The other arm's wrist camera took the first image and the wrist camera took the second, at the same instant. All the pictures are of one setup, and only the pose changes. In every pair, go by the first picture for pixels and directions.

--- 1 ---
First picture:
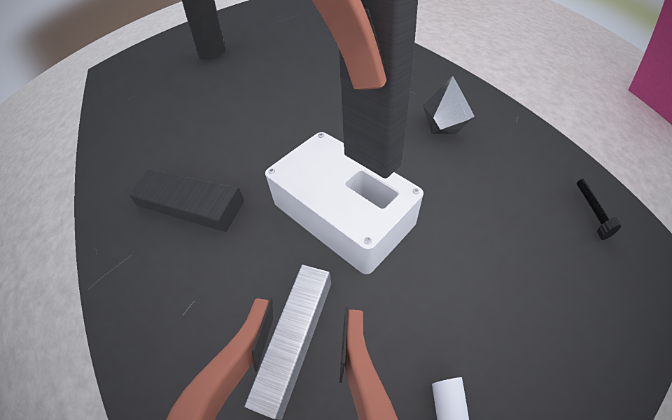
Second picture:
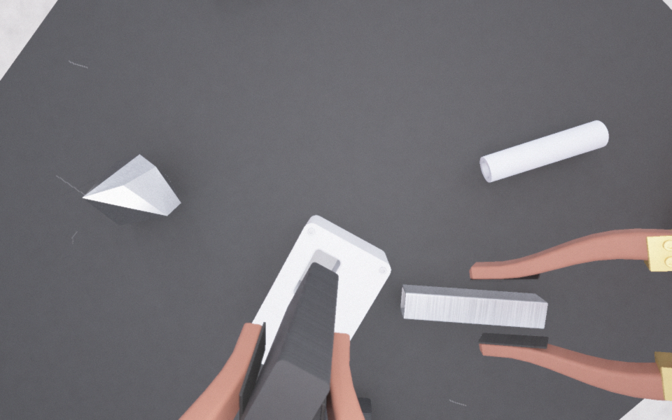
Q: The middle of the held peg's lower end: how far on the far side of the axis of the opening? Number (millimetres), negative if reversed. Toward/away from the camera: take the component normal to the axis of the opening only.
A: 0
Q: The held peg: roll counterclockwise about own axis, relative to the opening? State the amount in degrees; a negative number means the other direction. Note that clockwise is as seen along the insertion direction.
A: 0
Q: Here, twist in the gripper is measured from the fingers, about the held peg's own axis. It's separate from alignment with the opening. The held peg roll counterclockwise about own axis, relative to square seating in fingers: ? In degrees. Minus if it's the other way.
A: -23
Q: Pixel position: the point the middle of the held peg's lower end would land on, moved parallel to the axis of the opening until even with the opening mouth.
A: (371, 187)
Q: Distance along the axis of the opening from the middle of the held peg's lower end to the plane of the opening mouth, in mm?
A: 29 mm

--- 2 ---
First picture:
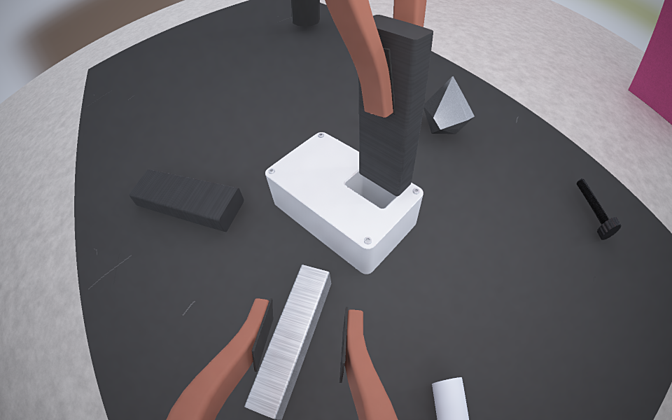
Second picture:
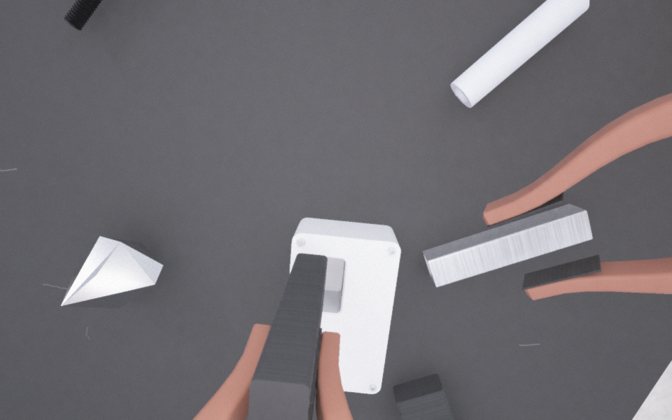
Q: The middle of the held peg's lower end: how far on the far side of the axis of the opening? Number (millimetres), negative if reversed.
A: +6
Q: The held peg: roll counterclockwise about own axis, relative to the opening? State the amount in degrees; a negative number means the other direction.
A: 0
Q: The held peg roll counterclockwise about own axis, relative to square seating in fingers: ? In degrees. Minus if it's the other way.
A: 0
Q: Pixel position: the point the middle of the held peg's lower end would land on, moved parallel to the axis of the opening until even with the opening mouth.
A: (384, 182)
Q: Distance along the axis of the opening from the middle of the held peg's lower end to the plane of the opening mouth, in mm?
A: 5 mm
